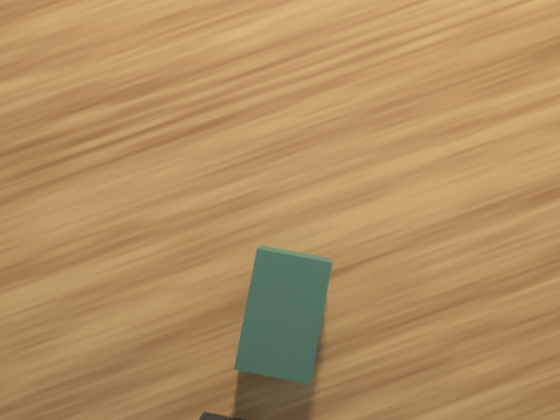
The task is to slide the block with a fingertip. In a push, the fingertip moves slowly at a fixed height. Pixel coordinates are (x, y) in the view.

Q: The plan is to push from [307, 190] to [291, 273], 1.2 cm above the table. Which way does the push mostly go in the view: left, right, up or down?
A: down

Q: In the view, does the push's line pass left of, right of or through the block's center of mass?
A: Through it

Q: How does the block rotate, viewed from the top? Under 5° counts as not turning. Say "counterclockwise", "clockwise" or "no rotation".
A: no rotation
